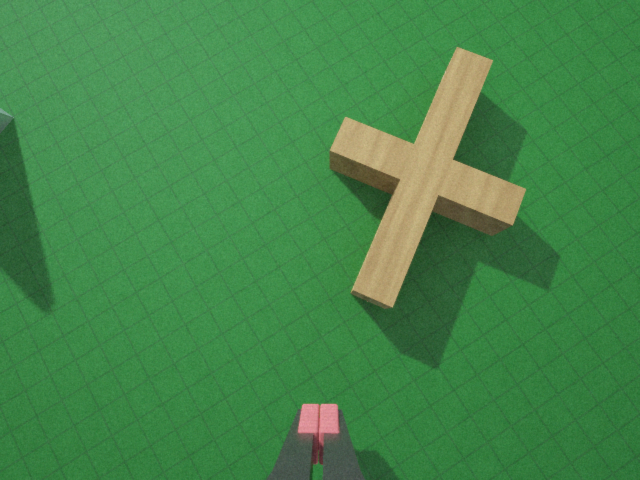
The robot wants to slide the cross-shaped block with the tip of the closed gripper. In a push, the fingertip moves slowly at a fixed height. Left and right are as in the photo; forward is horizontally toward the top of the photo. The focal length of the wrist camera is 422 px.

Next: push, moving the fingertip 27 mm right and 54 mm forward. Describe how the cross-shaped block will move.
It slides along with almost no turn.
